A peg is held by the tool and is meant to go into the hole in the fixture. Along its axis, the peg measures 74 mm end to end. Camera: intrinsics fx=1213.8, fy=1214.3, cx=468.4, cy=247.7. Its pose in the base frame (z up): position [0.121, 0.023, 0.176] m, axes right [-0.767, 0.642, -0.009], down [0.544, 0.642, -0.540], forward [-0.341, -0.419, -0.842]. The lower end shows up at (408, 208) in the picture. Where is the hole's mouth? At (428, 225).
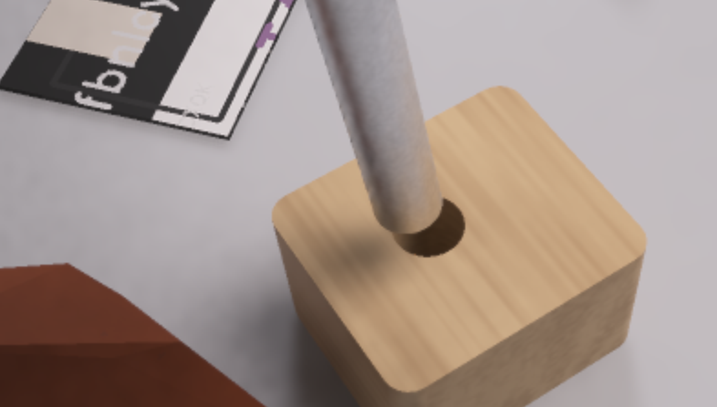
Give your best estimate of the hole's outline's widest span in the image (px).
74 px
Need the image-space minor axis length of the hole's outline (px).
61 px
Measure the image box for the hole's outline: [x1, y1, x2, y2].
[391, 195, 465, 256]
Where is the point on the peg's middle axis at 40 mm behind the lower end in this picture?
(355, 13)
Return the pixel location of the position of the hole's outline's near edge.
(430, 256)
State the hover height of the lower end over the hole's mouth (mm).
10 mm
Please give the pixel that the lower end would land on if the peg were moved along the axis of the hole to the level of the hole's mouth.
(412, 247)
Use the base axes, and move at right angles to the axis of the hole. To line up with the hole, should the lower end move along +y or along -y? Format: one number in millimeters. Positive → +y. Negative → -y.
-1
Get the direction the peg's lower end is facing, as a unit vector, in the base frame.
[-0.09, 0.04, -0.99]
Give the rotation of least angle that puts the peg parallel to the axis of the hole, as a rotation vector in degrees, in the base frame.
[-2, -5, 0]
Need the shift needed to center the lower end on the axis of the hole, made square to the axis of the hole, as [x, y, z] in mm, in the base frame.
[-4.2, -1.5, 0.0]
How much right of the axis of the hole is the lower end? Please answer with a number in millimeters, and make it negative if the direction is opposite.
-3
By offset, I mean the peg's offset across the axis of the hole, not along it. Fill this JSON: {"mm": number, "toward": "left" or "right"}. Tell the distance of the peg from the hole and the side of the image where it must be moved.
{"mm": 3, "toward": "right"}
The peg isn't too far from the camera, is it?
No, it isn't.
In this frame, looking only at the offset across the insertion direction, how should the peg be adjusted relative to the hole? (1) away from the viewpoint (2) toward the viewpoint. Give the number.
1
